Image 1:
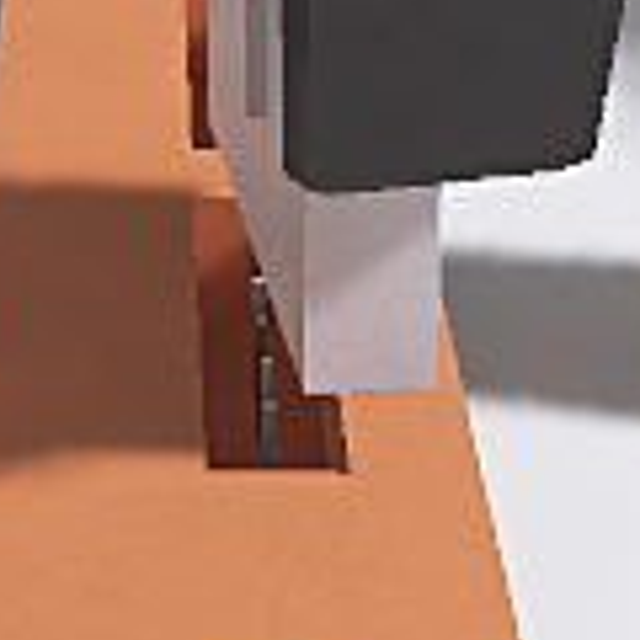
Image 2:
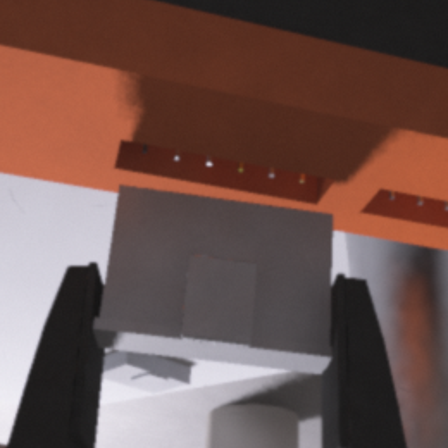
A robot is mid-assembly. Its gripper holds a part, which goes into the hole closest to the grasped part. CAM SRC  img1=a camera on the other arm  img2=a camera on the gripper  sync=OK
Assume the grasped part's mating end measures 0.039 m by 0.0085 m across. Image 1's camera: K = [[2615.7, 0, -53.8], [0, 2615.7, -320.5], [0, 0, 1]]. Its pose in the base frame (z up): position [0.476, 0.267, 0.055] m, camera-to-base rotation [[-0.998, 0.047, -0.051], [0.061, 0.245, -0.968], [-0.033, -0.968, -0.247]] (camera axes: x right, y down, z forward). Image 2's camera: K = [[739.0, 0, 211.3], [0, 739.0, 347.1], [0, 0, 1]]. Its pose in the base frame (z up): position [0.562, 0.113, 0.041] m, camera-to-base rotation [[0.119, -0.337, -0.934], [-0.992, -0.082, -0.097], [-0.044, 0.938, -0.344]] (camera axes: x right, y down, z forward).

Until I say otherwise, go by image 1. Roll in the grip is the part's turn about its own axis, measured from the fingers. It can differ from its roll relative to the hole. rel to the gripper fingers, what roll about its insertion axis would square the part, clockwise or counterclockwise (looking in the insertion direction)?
counterclockwise
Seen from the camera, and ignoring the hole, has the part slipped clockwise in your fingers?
Yes
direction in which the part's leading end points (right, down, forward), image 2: [0.08, -0.93, 0.35]
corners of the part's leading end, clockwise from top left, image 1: [208, 123], [316, 116], [437, 389], [304, 397]
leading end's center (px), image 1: [311, 242]
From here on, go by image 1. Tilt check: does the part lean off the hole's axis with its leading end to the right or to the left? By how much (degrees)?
left, 0.2°
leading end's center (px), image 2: [224, 210]
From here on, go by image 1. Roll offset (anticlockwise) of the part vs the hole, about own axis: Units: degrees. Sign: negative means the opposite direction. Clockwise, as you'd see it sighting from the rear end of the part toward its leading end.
7.4
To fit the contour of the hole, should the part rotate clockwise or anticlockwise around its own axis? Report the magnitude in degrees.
clockwise, 7.4°
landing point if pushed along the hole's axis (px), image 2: [225, 184]
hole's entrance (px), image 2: [224, 174]
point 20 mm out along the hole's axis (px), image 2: [220, 272]
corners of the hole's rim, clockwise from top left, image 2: [120, 139], [335, 179], [316, 204], [113, 168]
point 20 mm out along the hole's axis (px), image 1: [262, 57]
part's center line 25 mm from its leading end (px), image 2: [213, 335]
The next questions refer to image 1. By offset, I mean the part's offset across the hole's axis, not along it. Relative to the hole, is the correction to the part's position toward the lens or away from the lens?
Toward the lens
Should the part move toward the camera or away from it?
toward
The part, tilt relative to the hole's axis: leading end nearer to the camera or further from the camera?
further
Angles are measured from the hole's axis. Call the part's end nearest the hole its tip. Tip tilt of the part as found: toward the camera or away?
As found, the tip is tilted 2.3° away from the camera.
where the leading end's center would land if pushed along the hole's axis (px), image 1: [311, 313]
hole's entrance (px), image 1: [263, 320]
